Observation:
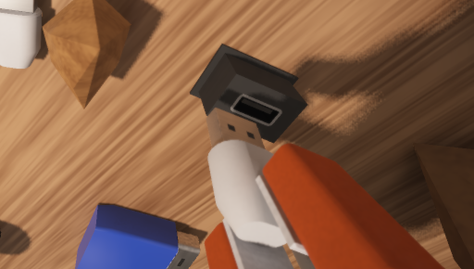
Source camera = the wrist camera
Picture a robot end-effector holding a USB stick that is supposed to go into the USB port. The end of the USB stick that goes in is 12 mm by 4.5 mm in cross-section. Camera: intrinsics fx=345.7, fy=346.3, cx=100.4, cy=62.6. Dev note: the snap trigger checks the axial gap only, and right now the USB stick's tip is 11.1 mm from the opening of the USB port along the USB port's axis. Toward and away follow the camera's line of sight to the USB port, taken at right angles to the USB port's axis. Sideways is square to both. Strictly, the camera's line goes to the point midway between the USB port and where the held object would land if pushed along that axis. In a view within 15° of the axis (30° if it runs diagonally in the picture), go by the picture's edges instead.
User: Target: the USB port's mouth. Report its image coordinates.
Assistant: (256, 110)

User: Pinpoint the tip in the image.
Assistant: (230, 120)

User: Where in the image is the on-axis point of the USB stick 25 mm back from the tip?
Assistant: (256, 210)

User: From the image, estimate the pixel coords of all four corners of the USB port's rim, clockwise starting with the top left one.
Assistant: (242, 96), (279, 111), (269, 124), (232, 108)

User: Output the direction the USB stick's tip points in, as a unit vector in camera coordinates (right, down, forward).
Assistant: [0.10, -0.57, 0.81]

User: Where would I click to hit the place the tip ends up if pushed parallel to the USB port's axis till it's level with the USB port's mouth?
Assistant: (220, 96)

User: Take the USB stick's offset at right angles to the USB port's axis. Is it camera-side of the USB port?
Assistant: Yes.

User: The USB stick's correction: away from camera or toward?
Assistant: Away from the camera.

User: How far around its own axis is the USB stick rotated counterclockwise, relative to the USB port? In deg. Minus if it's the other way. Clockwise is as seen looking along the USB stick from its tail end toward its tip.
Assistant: 0.0

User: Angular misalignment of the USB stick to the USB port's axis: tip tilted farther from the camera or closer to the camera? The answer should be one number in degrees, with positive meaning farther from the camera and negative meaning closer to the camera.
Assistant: -5.3

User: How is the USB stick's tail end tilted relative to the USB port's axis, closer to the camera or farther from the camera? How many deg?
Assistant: Farther, 5.3°

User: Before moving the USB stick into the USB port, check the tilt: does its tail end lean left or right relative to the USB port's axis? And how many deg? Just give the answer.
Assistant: Left, 5.2°

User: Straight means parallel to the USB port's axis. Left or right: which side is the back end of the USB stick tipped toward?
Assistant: Left

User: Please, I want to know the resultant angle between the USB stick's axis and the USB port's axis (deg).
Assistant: 7.4°
